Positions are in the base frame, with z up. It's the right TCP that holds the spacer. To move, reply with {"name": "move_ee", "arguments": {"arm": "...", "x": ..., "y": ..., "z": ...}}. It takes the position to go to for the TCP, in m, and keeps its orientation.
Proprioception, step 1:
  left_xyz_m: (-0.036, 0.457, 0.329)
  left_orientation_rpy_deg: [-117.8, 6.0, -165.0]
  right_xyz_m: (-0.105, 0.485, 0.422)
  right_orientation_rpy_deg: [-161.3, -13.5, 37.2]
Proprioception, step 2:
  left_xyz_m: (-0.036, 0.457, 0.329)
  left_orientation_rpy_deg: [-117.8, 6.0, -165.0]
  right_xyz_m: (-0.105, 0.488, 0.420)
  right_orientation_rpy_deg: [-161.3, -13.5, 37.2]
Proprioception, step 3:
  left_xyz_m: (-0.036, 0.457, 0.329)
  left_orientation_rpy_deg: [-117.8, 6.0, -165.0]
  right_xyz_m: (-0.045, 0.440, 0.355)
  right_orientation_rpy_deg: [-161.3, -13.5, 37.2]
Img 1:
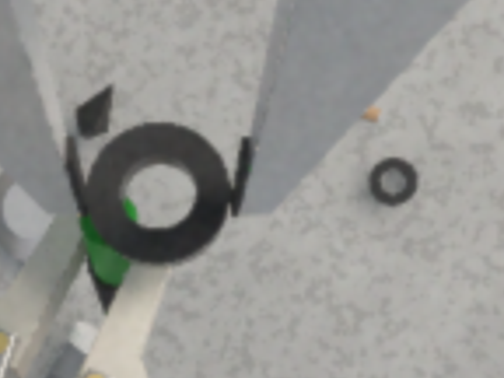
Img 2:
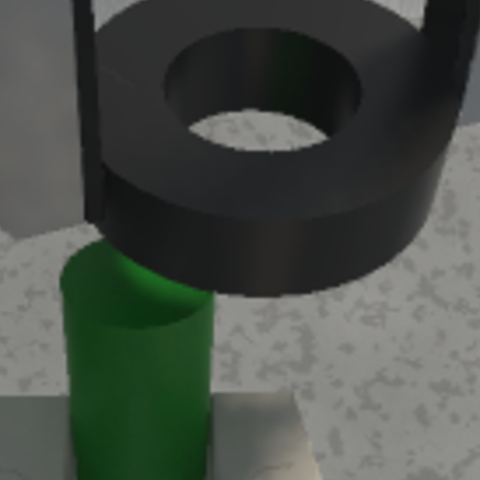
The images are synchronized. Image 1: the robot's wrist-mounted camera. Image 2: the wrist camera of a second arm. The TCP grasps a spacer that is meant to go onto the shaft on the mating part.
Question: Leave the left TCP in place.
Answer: {"name": "move_ee", "arguments": {"arm": "left", "x": -0.036, "y": 0.457, "z": 0.329}}
